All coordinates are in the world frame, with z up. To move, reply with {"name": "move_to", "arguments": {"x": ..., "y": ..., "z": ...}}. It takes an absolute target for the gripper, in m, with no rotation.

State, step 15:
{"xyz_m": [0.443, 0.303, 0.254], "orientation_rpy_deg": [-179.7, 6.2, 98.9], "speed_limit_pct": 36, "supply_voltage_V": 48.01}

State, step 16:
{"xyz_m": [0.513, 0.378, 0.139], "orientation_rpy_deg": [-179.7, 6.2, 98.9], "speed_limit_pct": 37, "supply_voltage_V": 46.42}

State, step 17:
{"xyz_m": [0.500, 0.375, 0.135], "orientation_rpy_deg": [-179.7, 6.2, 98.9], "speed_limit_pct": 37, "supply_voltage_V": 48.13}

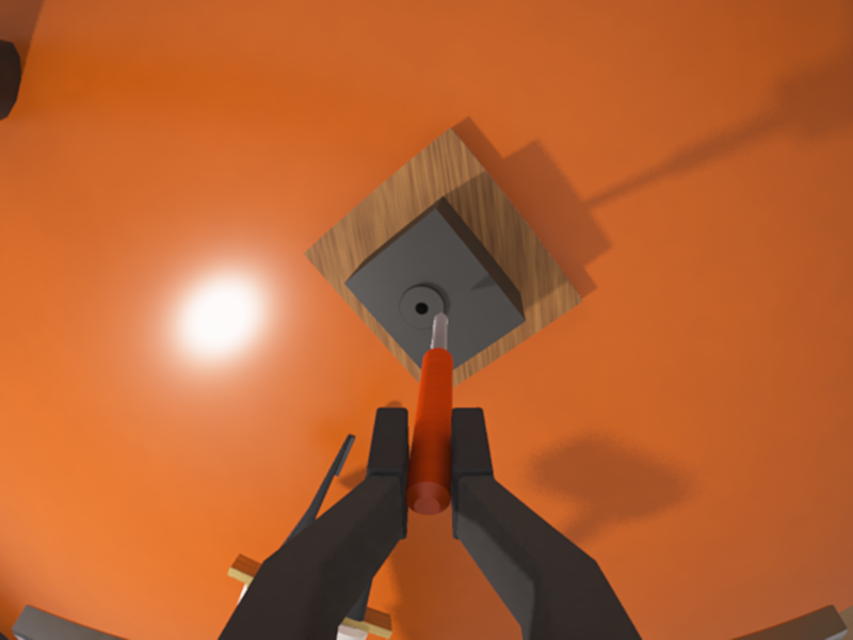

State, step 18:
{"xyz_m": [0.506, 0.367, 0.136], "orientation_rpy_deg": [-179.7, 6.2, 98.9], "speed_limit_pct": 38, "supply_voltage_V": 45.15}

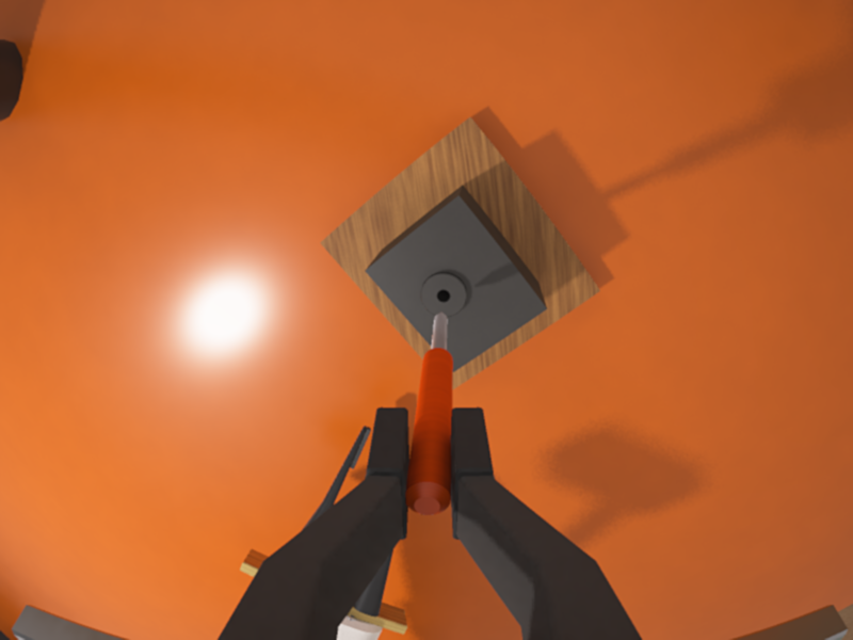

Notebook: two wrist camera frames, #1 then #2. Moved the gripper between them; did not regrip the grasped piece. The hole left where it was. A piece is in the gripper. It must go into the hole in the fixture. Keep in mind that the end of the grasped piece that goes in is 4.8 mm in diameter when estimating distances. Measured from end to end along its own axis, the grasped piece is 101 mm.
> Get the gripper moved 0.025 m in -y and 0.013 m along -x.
{"name": "move_to", "arguments": {"x": 0.493, "y": 0.342, "z": 0.136}}
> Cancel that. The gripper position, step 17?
[0.500, 0.375, 0.135]
